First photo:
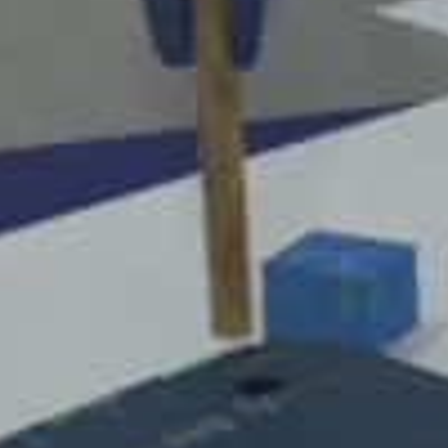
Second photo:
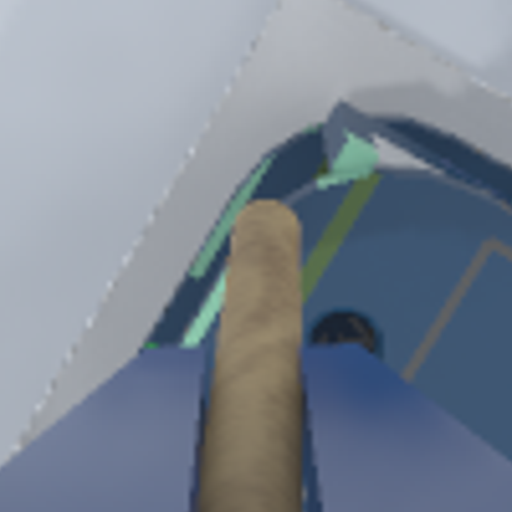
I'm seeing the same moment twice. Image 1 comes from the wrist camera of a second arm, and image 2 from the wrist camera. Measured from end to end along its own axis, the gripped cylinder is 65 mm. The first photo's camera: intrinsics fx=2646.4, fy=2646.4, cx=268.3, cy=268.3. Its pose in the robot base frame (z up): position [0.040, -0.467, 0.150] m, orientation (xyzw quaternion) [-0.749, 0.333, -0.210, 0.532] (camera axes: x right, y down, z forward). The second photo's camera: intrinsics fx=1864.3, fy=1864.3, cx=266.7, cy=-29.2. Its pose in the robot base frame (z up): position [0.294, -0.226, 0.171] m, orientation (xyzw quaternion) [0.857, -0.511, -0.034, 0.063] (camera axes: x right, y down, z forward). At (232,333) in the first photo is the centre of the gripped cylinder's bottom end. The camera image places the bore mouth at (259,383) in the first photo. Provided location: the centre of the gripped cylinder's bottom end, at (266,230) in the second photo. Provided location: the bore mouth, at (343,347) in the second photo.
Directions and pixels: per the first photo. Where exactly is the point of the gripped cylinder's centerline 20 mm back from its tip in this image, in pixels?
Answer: (223,181)

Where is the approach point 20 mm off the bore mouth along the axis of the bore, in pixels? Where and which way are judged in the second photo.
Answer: (356,444)

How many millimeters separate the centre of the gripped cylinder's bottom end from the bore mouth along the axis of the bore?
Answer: 2 mm

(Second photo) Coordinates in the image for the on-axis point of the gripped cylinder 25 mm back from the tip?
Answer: (260,323)

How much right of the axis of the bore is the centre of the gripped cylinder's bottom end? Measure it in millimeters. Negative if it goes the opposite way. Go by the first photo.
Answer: -3

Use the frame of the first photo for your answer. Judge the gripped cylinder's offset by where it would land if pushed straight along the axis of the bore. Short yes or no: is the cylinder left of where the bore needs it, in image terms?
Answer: Yes

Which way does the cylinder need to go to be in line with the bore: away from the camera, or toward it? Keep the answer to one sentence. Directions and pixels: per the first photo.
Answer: It needs to go toward the camera.

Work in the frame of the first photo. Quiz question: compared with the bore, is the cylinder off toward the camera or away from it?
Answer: Away from it

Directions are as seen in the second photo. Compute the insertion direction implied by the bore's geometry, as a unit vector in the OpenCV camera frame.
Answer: [-0.01, -0.14, 0.99]

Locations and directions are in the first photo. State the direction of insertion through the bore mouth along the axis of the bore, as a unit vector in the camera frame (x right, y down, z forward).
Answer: [0.04, 0.94, 0.35]

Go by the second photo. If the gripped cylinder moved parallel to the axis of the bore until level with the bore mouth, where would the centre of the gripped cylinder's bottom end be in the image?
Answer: (266,223)

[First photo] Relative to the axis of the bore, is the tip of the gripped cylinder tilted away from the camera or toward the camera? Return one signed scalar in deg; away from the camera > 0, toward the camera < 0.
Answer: -2

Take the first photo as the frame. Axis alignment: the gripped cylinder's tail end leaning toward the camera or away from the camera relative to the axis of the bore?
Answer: away

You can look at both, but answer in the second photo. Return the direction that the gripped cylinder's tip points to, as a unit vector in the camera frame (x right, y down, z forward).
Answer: [0.01, -0.11, 0.99]

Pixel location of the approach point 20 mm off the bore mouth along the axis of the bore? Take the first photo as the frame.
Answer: (252,228)

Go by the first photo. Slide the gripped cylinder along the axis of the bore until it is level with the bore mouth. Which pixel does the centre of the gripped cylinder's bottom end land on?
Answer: (233,348)

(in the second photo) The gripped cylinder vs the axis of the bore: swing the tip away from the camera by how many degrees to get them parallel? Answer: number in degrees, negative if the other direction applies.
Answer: -2

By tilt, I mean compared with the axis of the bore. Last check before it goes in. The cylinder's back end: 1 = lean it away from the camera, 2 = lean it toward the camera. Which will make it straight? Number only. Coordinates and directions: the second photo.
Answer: 1
